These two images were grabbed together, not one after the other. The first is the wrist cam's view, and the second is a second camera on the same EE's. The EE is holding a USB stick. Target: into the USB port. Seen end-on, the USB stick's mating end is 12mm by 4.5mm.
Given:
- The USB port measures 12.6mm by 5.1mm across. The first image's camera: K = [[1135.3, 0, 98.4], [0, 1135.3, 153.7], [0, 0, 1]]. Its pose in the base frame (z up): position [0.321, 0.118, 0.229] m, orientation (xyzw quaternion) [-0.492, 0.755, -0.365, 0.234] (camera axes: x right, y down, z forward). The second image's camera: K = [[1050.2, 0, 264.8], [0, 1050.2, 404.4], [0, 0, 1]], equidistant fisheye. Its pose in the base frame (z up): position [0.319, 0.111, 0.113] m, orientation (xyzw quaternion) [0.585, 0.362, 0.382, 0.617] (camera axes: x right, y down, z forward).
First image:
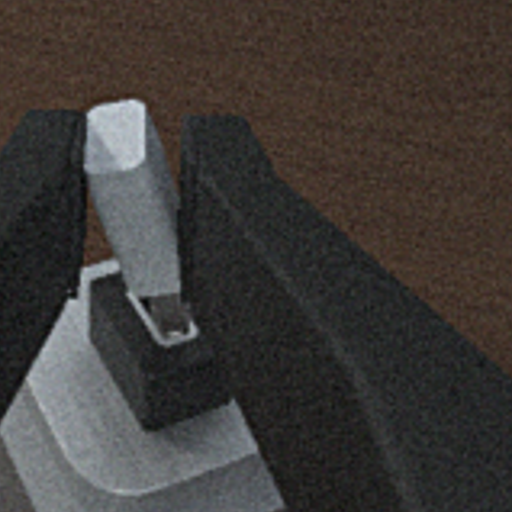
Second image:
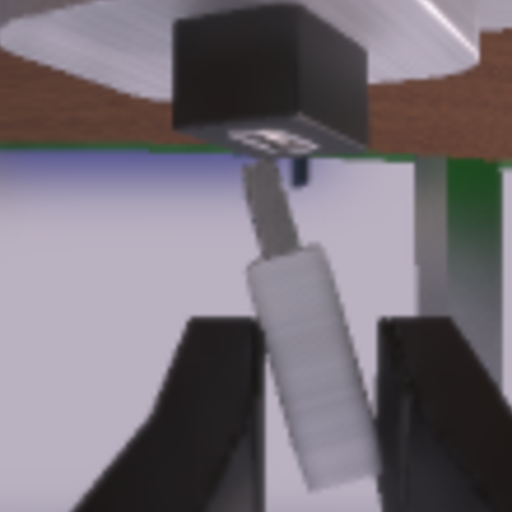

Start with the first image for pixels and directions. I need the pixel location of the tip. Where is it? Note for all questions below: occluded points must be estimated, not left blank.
[175, 302]
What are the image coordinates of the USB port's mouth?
[161, 311]
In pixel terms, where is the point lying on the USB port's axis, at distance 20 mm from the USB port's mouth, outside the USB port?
[166, 226]
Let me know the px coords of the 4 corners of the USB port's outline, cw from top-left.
[132, 292], [158, 283], [192, 332], [164, 341]
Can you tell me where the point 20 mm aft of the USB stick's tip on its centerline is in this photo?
[147, 226]
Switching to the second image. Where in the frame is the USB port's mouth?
[275, 141]
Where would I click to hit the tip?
[258, 175]
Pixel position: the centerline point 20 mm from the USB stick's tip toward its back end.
[301, 323]
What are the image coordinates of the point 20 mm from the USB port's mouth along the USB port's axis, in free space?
[275, 293]
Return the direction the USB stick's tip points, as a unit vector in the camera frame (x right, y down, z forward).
[-0.27, -0.96, 0.07]
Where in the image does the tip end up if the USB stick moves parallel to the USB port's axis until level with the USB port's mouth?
[258, 137]
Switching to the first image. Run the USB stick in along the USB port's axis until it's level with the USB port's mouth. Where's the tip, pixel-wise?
[174, 323]
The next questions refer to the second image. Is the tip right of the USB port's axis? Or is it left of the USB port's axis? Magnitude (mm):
2.2 mm left
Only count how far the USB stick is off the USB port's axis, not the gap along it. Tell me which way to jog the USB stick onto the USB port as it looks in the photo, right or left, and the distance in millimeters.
Right, 2.2 millimeters
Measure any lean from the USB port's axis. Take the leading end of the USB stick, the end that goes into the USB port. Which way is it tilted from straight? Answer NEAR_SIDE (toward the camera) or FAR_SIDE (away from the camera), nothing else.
FAR_SIDE
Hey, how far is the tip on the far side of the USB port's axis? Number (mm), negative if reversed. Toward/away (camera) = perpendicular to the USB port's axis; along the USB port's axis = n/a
-2.5
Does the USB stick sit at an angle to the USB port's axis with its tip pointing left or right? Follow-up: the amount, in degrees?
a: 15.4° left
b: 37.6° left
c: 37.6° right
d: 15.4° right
a
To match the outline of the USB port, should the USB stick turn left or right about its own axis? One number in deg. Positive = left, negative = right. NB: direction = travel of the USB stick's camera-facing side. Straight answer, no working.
26.5
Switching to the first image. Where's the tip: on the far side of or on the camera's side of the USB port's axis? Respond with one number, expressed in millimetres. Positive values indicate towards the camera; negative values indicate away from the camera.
2.4
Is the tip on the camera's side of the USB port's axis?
Yes
